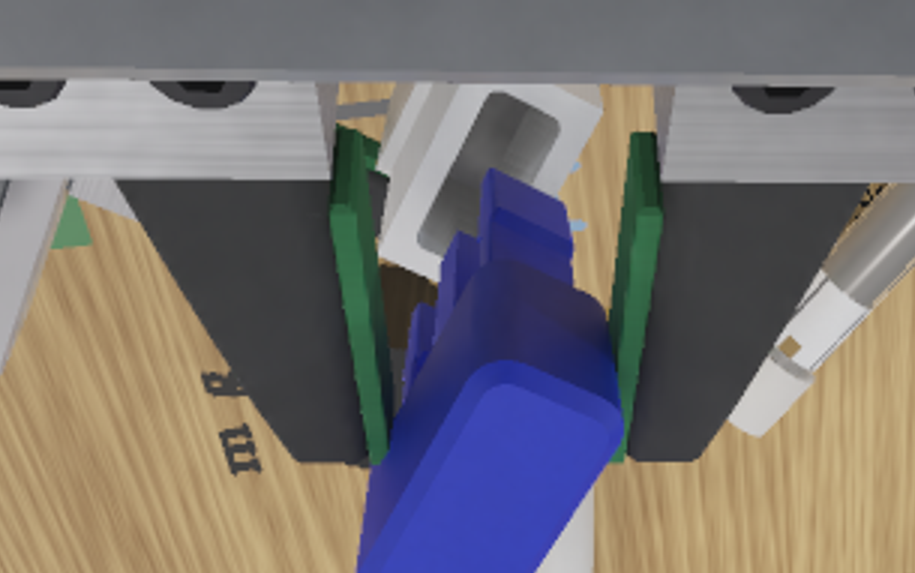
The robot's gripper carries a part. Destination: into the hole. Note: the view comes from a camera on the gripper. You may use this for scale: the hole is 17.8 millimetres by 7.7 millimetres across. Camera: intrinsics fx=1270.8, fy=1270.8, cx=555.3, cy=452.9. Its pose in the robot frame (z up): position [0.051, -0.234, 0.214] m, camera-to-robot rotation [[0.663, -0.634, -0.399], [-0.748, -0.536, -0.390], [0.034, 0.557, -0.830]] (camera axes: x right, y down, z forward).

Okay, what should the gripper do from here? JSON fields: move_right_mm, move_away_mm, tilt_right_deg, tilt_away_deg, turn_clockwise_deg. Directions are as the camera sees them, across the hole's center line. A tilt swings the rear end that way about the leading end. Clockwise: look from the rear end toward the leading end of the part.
{"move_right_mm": -0.1, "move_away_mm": 0.0, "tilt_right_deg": 0, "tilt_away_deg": 0, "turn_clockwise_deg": 0}
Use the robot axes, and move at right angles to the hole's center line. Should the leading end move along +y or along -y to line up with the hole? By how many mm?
0.1 mm +y
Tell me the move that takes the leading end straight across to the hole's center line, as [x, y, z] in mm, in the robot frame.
[-0.1, 0.1, 0.0]
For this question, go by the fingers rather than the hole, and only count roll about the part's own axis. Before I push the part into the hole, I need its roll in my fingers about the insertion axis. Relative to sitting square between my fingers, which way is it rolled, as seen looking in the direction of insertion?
Clockwise
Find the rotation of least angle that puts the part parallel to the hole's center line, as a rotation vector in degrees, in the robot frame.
[0, 0, 0]
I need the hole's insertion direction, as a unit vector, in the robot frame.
[0.00, 0.01, -1.00]
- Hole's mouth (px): [486, 185]
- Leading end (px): [487, 261]
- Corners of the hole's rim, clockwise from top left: [492, 85], [565, 122], [482, 276], [411, 243]
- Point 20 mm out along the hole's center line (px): [485, 276]
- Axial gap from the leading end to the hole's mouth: 17.0 mm
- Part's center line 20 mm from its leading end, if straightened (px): [485, 381]
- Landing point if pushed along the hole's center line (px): [487, 184]
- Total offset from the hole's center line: 0.1 mm
